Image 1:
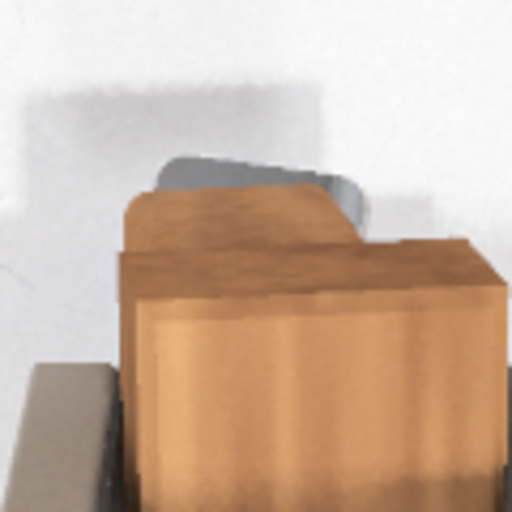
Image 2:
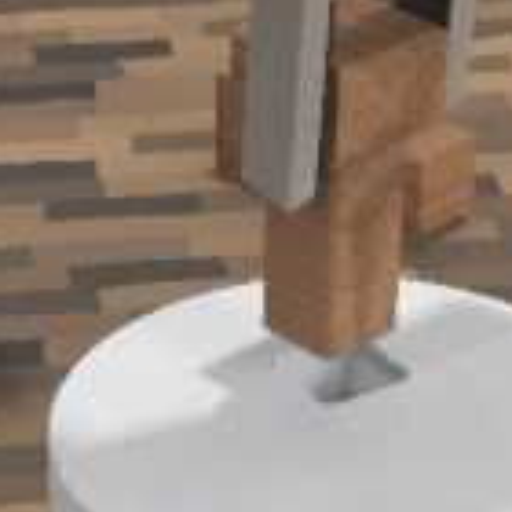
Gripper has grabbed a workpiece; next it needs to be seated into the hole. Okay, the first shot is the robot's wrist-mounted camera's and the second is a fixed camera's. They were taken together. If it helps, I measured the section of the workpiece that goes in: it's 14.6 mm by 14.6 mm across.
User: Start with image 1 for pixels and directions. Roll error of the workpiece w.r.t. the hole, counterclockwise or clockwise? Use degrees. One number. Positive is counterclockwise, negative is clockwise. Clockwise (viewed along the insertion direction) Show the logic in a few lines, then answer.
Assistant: Across its tip, its midline runs from (125, 295) to (335, 285)
Matched to the hole, that would run from (126, 277) to (333, 303)
So it's rolled about 10° counterclockwise
=> +10
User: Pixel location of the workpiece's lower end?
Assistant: (230, 290)
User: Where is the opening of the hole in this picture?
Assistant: (249, 269)
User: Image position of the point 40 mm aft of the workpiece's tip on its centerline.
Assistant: (312, 449)
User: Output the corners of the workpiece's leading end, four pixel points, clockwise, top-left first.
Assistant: (122, 191), (334, 181), (335, 387), (127, 396)
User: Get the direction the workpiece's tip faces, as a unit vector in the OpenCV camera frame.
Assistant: [-0.05, -0.28, 0.96]
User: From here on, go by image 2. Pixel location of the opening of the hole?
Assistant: (340, 367)
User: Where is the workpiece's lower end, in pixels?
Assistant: (329, 327)
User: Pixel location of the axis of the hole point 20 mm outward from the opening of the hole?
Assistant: (345, 244)
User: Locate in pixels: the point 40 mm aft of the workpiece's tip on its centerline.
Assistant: (338, 65)
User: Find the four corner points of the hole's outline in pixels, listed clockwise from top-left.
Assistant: (267, 359), (353, 331), (413, 376), (326, 405)
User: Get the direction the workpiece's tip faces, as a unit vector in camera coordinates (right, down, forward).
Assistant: [0.03, 0.78, 0.63]
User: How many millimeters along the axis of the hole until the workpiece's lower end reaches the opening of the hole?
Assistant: 7.5 mm
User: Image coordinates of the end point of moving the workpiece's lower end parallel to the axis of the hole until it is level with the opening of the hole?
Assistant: (327, 372)
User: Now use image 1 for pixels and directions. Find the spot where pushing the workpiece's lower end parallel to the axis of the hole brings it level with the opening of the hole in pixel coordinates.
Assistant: (217, 266)
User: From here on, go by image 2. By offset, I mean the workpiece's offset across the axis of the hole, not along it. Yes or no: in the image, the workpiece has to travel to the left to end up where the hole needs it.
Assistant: No
